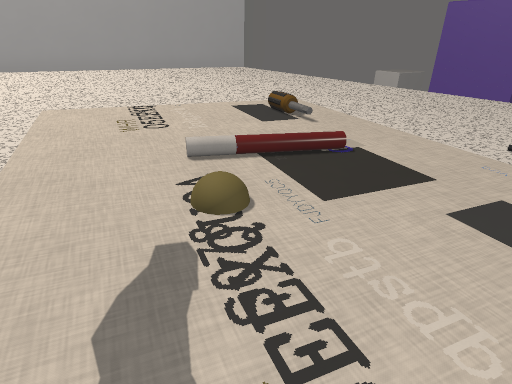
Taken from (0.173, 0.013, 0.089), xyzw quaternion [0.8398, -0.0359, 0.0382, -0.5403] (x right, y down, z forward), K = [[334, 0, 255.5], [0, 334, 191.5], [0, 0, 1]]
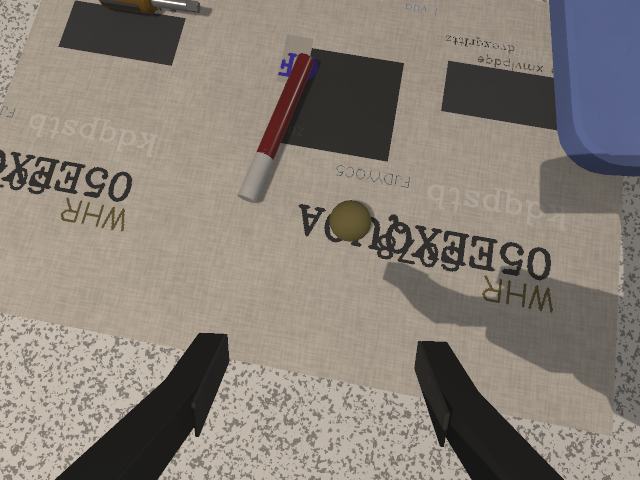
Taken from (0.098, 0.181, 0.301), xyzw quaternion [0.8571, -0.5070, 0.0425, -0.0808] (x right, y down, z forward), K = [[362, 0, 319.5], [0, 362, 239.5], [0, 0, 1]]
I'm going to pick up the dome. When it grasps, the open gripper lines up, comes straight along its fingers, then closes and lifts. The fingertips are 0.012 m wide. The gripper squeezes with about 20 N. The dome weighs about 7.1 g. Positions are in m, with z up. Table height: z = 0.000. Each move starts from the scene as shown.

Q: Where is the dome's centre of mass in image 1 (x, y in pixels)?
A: (220, 190)

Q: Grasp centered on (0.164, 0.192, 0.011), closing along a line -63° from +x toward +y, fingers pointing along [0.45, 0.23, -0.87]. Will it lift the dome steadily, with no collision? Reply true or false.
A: false

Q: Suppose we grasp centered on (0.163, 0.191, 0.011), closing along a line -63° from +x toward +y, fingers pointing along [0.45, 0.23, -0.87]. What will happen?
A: It slips out of the fingers as they lift.
